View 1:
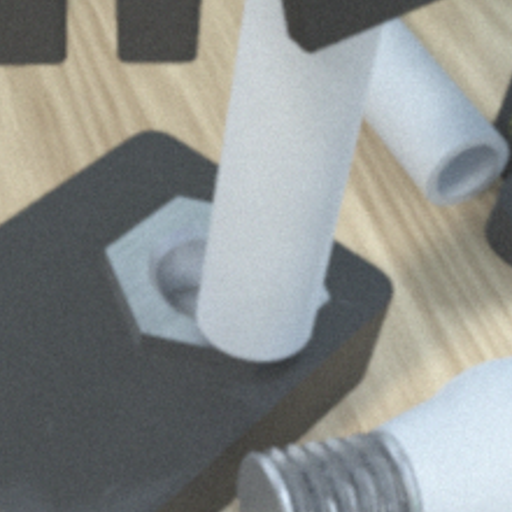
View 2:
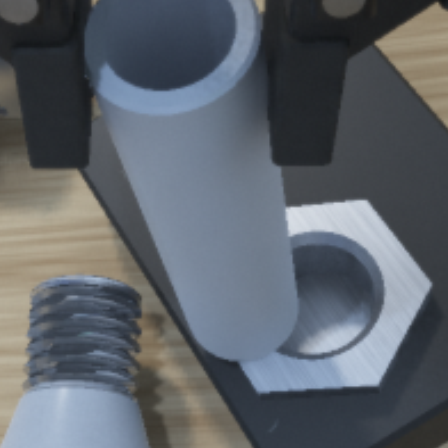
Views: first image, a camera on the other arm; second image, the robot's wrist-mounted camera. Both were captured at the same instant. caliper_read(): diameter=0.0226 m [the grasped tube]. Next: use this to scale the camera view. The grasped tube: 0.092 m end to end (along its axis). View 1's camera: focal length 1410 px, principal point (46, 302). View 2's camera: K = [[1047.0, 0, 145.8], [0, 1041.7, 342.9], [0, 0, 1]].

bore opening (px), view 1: (216, 273)
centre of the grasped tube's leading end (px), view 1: (254, 319)
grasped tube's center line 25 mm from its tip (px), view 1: (273, 221)
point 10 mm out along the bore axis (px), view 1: (224, 238)
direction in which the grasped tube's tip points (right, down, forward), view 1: [-0.04, 0.72, 0.69]
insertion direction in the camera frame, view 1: [-0.06, 0.67, 0.74]
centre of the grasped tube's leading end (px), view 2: (242, 308)
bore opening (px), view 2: (313, 294)
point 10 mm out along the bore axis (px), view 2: (307, 274)
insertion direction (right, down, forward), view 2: [0.25, 0.34, 0.91]
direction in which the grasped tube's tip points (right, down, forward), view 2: [0.18, 0.34, 0.92]
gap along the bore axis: 1.0 mm
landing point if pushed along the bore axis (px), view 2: (243, 310)
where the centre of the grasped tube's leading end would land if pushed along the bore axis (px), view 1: (253, 322)

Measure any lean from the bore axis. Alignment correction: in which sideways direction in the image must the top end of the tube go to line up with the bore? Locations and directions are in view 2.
Left

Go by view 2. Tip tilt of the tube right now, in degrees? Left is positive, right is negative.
+3.9°

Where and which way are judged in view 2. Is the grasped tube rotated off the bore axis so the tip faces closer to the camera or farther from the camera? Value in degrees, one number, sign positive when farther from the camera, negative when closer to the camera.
1.4

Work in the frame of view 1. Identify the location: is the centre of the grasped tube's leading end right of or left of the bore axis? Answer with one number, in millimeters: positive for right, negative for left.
9.3

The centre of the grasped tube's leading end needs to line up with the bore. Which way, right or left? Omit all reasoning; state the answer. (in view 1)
left

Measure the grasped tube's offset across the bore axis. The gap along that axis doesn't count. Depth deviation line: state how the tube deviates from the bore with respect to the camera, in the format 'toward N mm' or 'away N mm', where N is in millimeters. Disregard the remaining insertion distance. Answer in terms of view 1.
toward 11.1 mm

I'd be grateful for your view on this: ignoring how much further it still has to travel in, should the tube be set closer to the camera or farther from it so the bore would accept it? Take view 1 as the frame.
farther
